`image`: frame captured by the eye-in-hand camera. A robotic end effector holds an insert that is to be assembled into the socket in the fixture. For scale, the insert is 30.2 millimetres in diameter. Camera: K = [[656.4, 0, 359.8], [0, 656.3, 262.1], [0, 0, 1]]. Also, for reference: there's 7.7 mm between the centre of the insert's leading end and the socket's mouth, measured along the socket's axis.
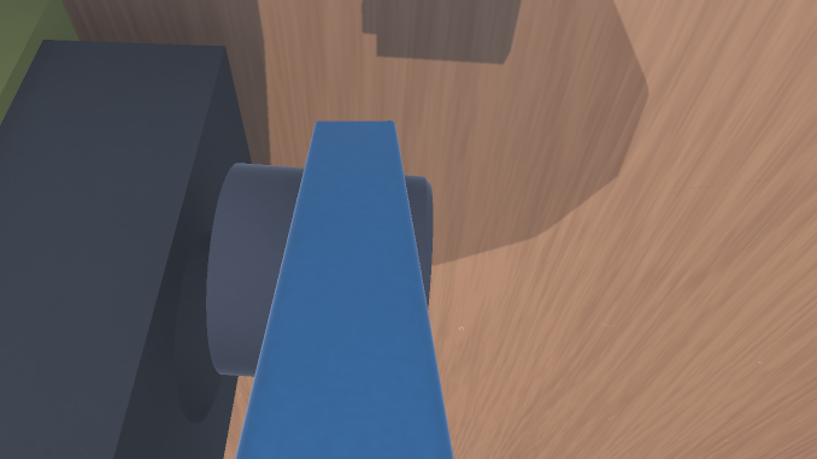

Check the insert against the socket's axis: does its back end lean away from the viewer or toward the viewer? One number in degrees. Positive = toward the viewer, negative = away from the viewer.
-2

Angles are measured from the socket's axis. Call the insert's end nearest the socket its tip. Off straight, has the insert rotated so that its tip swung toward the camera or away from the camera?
Toward the camera

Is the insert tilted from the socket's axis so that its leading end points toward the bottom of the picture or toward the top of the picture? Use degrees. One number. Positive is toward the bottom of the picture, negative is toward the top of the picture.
-1

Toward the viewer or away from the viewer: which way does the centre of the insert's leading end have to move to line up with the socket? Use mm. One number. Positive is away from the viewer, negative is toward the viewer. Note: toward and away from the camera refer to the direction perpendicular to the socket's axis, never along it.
16

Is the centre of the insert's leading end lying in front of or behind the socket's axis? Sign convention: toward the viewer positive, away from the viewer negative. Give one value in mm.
16

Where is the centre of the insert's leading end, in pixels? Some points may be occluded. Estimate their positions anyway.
(233, 268)

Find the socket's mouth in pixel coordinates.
(206, 325)

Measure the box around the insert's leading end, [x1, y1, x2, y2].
[206, 163, 253, 374]

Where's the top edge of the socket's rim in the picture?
(213, 230)

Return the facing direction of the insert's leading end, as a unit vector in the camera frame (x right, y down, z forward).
[-1.00, -0.07, 0.01]

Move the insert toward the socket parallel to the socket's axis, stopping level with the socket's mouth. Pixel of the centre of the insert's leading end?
(180, 265)
